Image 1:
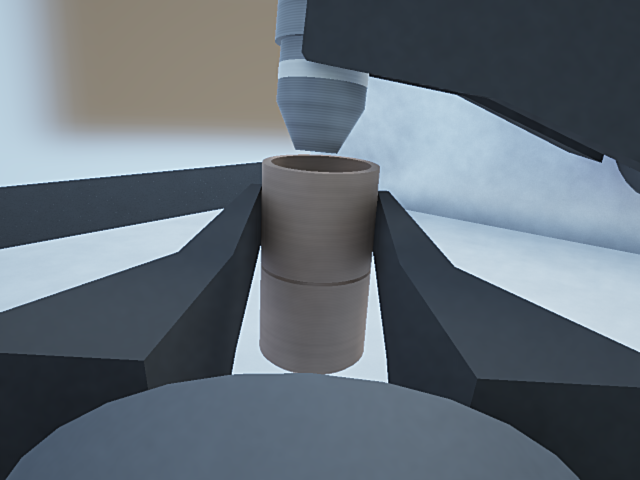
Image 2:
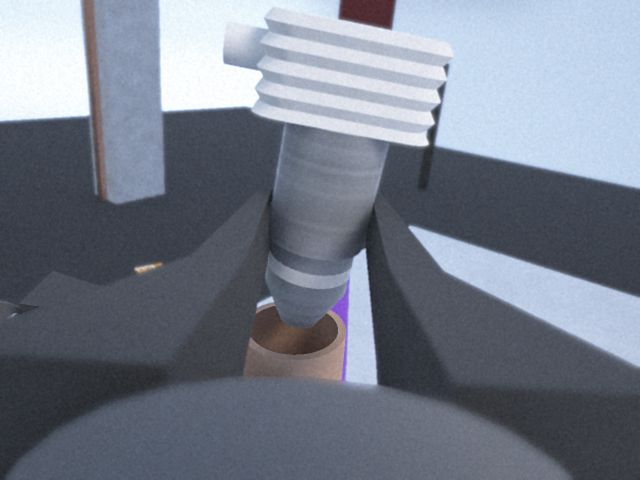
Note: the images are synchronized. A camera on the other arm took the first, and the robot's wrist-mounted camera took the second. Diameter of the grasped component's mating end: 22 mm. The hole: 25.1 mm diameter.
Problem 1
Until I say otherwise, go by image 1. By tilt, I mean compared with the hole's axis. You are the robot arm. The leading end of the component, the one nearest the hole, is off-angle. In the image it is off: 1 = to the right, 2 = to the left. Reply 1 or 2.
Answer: 2
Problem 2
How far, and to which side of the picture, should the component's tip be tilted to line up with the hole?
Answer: 3° to the right
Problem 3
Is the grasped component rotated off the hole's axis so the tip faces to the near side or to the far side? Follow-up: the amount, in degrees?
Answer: 8° to the near side
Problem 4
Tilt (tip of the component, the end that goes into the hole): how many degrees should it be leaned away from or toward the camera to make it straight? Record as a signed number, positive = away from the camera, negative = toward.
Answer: 8°
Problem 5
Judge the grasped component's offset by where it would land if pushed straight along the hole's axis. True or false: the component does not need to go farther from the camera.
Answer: True
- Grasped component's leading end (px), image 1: (316, 151)
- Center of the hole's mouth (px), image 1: (321, 163)
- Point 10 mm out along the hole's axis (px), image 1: (323, 122)
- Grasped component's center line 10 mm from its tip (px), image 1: (320, 111)
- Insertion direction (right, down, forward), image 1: [-0.05, 0.95, 0.29]
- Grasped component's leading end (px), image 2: (298, 316)
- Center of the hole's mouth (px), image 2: (293, 327)
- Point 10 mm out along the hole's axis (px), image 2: (294, 295)
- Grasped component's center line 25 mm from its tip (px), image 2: (315, 237)
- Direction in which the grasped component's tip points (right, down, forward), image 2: [-0.19, 0.89, 0.41]
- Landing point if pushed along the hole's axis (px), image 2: (298, 324)
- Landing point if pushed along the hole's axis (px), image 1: (315, 161)
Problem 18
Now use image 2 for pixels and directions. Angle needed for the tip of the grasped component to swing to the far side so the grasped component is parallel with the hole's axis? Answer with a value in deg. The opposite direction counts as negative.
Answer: -3
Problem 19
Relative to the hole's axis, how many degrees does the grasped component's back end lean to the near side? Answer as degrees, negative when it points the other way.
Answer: 3
